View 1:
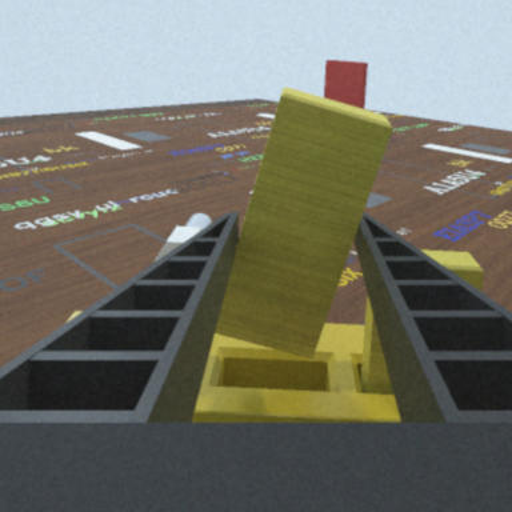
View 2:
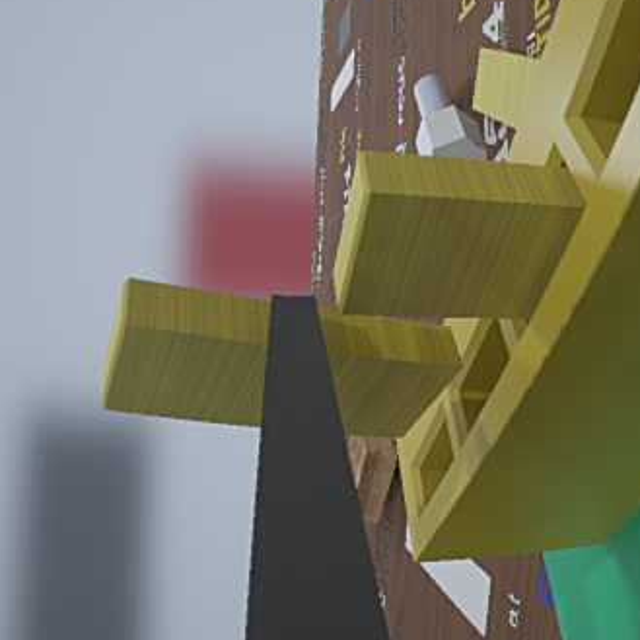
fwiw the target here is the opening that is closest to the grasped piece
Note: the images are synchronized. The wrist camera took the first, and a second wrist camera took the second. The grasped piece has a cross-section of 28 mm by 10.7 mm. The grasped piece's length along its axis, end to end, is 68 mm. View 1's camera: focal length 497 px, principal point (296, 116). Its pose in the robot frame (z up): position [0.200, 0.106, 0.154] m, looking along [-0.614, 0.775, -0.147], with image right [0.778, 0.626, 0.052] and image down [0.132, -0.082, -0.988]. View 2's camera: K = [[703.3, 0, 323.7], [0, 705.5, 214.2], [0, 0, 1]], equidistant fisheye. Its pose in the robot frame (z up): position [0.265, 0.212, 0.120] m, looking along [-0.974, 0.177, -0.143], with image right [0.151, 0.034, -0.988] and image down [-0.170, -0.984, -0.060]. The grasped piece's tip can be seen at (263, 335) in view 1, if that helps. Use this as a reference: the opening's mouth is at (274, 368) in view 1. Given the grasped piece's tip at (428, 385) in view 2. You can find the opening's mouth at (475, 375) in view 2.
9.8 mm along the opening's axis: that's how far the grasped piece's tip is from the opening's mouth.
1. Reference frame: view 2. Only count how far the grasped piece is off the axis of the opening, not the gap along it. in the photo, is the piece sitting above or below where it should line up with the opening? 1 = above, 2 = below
2
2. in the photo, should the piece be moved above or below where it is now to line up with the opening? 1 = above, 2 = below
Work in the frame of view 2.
1
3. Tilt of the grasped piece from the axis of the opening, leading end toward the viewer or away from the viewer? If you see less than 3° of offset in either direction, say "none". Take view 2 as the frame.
away
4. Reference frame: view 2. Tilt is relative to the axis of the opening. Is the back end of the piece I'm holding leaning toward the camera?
Yes.
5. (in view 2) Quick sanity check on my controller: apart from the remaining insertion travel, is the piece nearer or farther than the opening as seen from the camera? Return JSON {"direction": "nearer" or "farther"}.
{"direction": "farther"}
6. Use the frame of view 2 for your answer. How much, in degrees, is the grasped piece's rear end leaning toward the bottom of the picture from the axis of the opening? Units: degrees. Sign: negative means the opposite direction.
-4
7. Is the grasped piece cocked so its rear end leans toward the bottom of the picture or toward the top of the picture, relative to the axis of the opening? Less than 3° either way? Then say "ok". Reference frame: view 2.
up
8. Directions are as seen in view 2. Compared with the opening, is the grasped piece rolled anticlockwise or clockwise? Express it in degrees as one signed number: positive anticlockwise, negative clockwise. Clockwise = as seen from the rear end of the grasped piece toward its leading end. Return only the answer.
0
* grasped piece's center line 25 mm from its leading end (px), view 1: (288, 256)
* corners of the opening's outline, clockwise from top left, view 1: (223, 350), (327, 355), (330, 386), (216, 381)
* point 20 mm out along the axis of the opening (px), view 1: (278, 301)
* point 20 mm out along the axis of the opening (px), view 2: (386, 375)
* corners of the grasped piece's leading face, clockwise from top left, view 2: (452, 332), (463, 366), (406, 433), (398, 401)
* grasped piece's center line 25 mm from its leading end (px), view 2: (323, 374)
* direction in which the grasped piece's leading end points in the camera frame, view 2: [0.92, 0.18, 0.34]
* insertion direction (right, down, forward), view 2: [0.99, 0.06, 0.14]
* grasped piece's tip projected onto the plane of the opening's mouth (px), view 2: (470, 384)
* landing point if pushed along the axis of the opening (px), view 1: (261, 367)
